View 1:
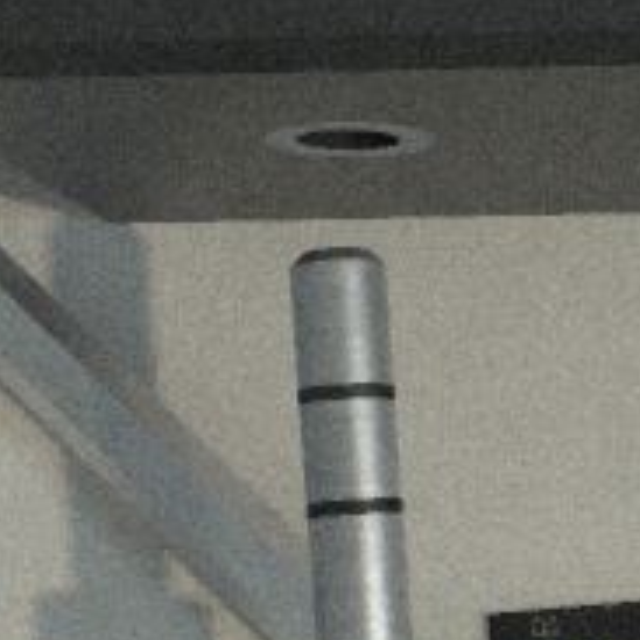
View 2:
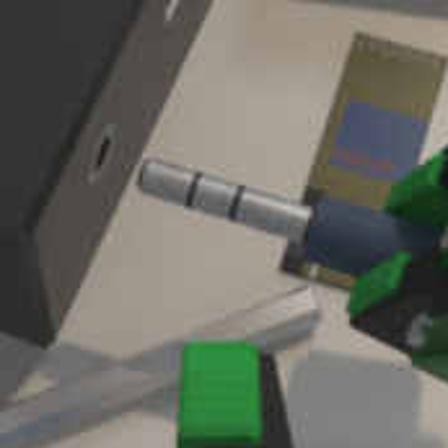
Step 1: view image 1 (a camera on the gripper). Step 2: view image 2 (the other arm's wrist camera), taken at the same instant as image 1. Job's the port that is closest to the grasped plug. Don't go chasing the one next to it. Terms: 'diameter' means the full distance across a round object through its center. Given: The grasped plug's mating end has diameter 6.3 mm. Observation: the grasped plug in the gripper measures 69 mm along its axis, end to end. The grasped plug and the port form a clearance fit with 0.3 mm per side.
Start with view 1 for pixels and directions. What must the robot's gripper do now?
Swing the grasped plug's rear end 3° left, pivoting on its tip. Shift the grasped plug 0.9 mm right. Then guide it straight in.
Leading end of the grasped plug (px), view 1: (336, 252)
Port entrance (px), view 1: (348, 139)
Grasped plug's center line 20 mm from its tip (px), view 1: (358, 554)
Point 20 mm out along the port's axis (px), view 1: (354, 443)
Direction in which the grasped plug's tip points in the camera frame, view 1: [-0.07, -1.00, -0.03]
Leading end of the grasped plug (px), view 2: (140, 173)
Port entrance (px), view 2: (102, 153)
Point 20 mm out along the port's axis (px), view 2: (213, 194)
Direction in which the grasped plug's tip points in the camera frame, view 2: [-0.95, -0.30, 0.12]
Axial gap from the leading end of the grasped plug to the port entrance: 7.4 mm
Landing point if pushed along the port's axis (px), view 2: (99, 158)
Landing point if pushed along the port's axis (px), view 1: (334, 140)
